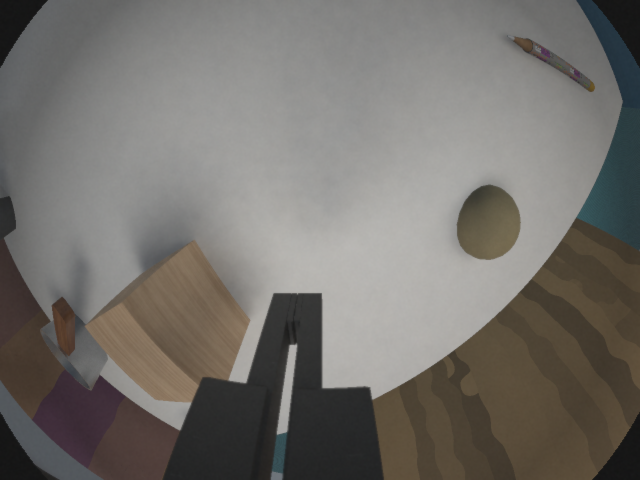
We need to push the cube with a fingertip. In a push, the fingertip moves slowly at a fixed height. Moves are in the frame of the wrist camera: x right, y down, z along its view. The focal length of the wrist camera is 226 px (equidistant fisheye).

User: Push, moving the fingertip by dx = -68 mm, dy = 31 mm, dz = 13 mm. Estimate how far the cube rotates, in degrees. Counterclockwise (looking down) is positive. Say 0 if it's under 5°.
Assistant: -15

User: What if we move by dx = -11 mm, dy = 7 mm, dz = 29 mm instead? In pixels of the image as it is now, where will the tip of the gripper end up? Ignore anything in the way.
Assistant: (283, 301)
